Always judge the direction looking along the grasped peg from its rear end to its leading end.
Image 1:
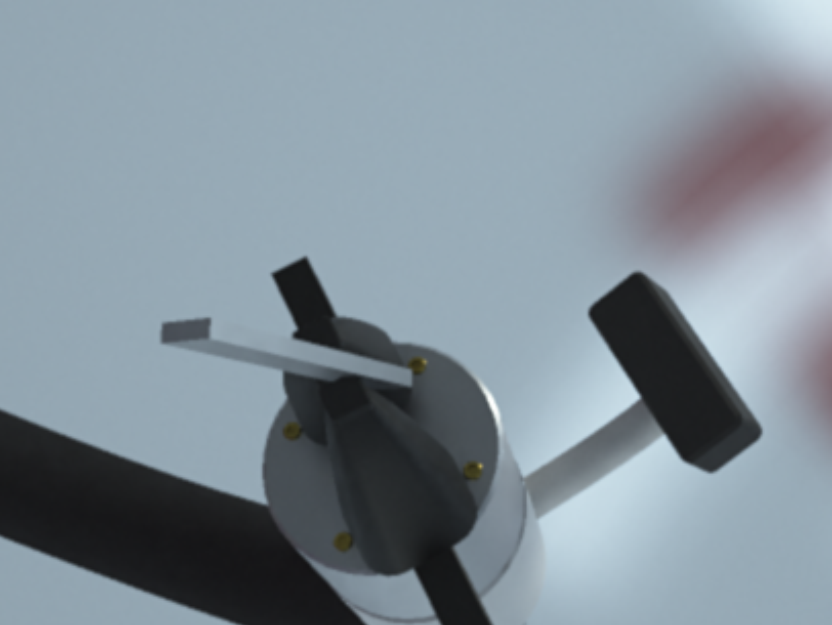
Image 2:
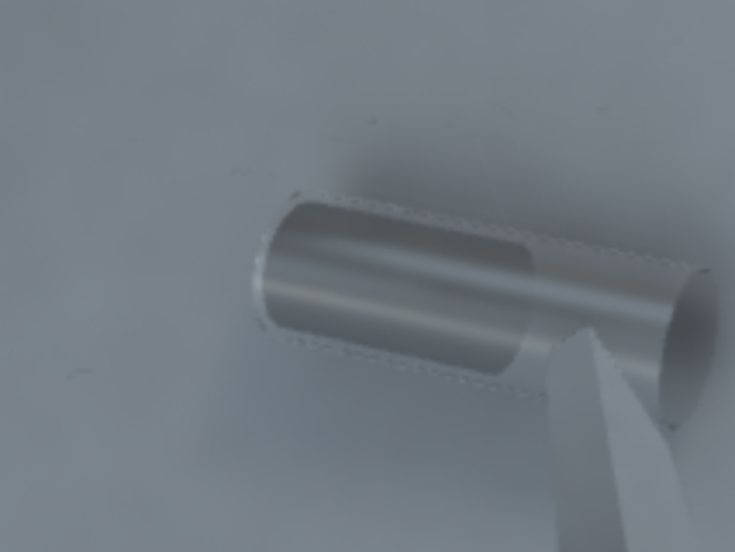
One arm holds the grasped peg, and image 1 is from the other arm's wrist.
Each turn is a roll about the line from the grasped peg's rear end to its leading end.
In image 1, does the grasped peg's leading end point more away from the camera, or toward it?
toward
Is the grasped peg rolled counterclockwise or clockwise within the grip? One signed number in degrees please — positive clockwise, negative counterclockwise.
-32
